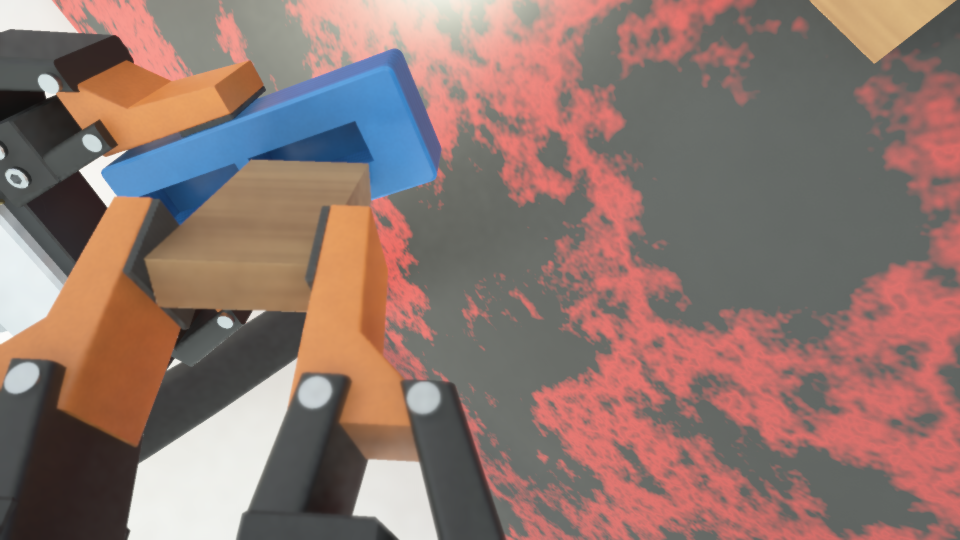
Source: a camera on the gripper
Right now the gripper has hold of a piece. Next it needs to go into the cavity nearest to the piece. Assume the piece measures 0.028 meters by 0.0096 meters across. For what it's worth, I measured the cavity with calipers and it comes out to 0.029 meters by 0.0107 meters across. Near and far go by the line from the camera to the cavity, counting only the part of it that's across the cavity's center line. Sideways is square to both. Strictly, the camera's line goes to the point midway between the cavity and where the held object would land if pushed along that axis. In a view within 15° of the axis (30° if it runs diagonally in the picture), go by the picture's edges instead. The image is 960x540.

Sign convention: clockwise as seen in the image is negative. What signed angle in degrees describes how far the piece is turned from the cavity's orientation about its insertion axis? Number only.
-21

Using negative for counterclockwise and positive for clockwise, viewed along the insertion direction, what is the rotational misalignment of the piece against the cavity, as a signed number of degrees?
+21°

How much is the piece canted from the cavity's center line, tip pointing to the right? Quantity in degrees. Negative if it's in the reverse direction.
3

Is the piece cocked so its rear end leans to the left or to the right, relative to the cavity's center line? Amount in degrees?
left, 3°

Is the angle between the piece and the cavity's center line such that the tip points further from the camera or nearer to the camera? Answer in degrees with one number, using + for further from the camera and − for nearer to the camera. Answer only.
3

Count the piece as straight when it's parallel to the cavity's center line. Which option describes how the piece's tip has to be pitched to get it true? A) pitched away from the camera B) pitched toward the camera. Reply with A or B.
B

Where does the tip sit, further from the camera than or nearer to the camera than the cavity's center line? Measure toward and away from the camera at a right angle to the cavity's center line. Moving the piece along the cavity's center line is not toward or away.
further

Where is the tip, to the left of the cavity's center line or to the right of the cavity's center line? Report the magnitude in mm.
right, 3 mm

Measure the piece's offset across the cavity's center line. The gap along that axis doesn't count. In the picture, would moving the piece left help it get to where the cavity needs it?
Yes
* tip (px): x=312, y=180
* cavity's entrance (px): x=310, y=159
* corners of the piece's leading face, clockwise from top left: x=251, y=159, x=368, y=163, x=371, y=200, x=258, y=196
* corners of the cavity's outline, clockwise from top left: x=247, y=158, x=355, y=120, x=374, y=160, x=270, y=195
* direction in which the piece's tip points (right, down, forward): [0.02, -0.48, 0.87]
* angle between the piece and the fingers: 30°
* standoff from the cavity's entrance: 4 mm
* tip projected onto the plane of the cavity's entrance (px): x=316, y=173
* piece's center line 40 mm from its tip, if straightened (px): x=258, y=272
